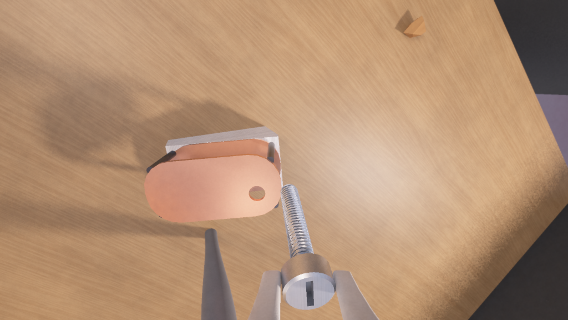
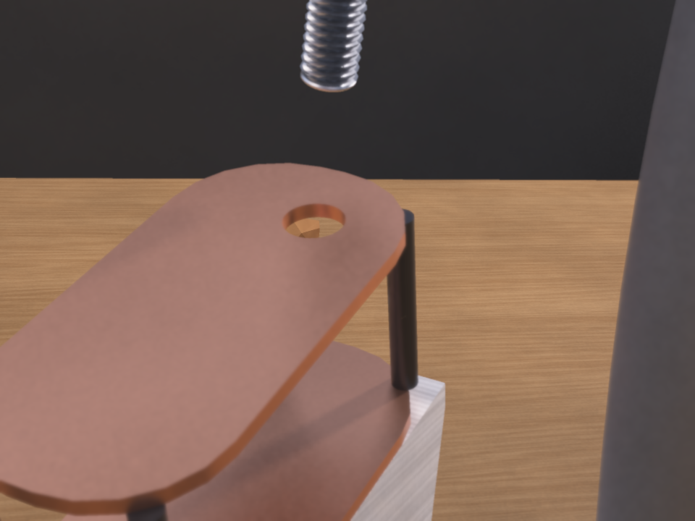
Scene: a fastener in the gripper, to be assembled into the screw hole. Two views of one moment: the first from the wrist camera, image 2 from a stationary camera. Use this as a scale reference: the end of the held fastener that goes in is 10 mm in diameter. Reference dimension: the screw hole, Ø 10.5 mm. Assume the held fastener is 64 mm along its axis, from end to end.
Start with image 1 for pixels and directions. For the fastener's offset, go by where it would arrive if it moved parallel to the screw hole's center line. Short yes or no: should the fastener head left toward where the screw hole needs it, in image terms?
Yes
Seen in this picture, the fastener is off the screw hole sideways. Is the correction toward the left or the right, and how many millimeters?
Toward the left, 18.8 mm
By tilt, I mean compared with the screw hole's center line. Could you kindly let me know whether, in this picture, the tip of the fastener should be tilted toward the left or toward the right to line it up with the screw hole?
The tip should be tilted toward the right.
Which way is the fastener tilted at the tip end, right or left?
Left
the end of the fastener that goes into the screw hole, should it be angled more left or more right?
right
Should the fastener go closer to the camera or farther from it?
Farther
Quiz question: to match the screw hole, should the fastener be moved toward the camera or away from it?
Away from it
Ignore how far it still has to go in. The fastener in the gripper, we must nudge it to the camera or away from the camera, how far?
Away from the camera, 9.8 mm.
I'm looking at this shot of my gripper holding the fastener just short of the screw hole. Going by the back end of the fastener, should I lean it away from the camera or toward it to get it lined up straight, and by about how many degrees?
Toward the camera, 8.1°
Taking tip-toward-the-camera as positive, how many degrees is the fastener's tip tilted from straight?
8.1 degrees
